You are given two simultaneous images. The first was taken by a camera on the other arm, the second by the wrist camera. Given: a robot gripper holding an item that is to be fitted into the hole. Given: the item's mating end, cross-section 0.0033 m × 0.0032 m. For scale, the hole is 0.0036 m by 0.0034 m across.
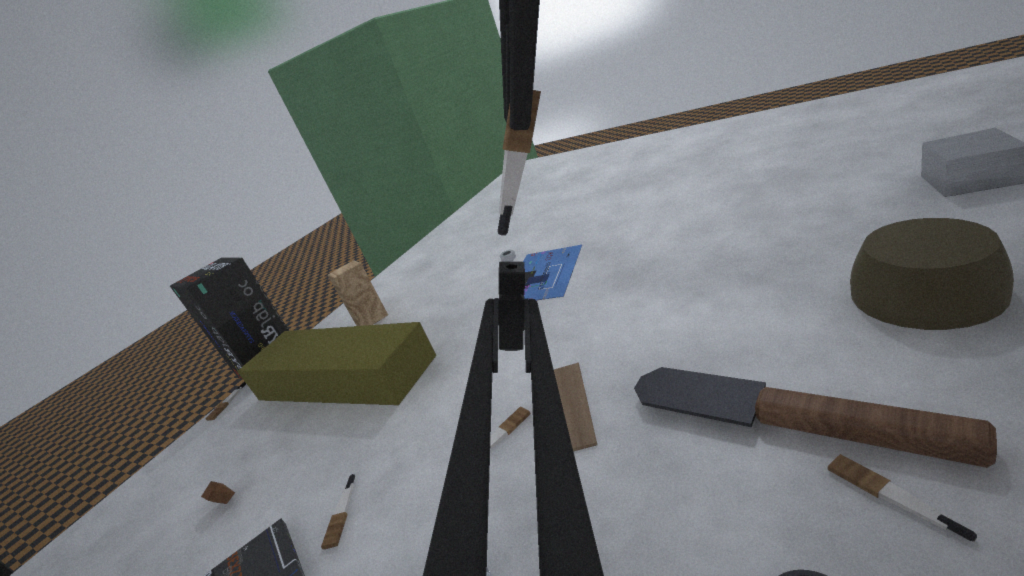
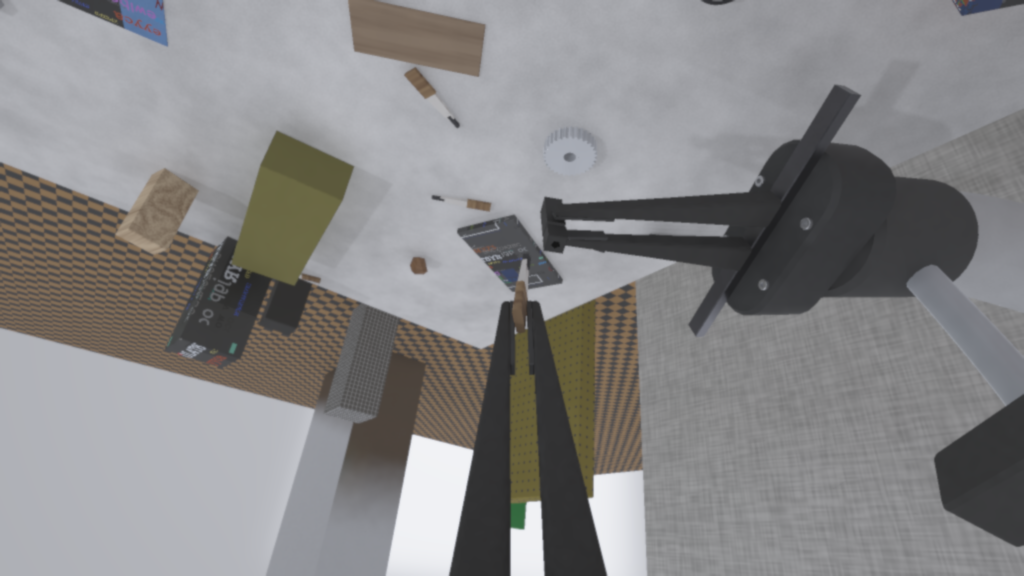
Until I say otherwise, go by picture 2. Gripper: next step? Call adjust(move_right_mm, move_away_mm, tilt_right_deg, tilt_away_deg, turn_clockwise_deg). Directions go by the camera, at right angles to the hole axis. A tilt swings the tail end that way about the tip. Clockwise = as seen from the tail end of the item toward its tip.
adjust(11.3, 0.3, 4, 11, 22)

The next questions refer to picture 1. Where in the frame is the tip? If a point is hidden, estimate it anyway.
(502, 234)

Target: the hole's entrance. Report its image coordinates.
(511, 266)

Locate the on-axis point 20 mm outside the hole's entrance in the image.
(512, 203)

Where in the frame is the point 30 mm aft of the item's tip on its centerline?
(518, 136)

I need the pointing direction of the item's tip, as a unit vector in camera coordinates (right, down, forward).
[-0.17, 0.91, 0.38]

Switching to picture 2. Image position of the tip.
(526, 256)

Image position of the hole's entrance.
(555, 244)

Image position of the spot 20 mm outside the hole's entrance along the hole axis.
(559, 278)

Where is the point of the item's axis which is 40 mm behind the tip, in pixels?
(519, 315)

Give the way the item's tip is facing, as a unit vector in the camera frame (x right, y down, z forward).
[0.08, -0.51, 0.86]

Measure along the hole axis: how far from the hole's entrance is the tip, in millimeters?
6 mm

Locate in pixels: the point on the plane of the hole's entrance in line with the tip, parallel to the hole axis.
(526, 246)

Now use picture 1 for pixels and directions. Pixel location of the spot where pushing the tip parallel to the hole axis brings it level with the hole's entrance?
(502, 251)

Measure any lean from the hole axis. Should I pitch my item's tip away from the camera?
Yes.

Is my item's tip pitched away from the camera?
No.
